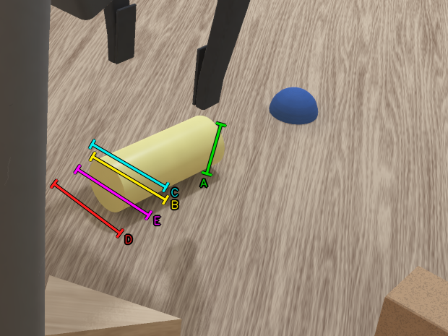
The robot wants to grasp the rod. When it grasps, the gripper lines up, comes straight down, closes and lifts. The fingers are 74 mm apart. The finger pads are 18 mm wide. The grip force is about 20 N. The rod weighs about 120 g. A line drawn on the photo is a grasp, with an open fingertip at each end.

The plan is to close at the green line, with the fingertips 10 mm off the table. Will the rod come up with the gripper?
No
